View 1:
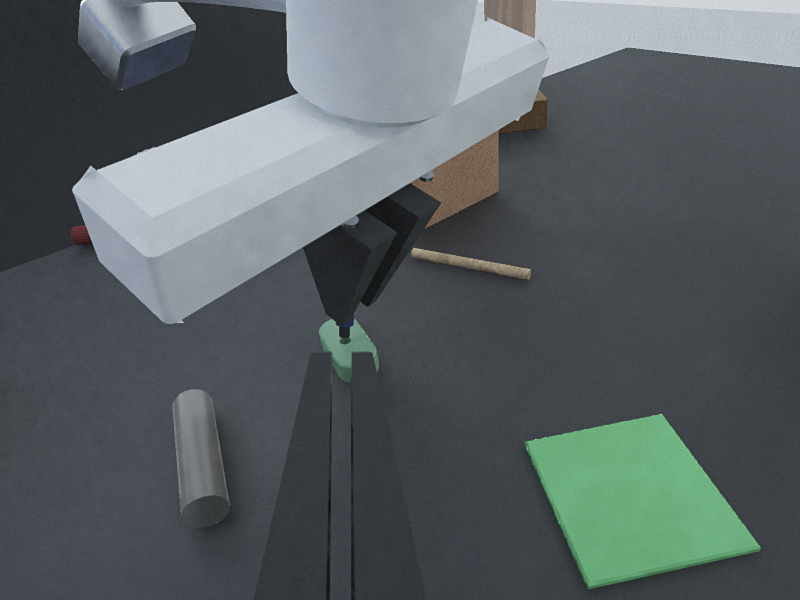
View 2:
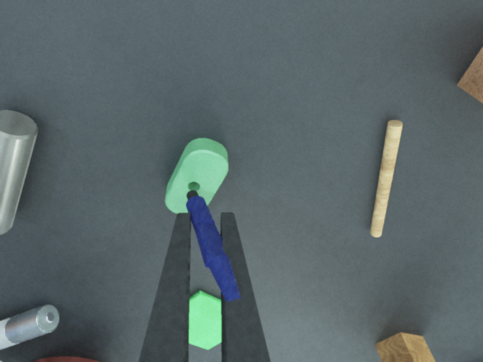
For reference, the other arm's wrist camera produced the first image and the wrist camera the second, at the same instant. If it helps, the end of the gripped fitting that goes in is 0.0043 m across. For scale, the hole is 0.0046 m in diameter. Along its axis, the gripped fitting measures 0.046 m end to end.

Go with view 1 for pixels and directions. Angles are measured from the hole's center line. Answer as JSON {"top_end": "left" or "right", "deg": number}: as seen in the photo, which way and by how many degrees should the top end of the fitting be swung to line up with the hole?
{"top_end": "left", "deg": 12}
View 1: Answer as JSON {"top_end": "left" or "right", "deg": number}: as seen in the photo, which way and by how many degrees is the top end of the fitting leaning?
{"top_end": "right", "deg": 12}
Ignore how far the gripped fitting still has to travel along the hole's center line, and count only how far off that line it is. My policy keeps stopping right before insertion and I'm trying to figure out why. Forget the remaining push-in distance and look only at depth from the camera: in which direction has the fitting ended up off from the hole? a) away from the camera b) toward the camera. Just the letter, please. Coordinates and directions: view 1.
b
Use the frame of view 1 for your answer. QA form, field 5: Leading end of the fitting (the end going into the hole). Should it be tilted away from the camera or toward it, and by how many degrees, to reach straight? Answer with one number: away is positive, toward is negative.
11°
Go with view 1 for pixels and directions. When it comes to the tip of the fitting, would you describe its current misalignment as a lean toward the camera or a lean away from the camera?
Toward
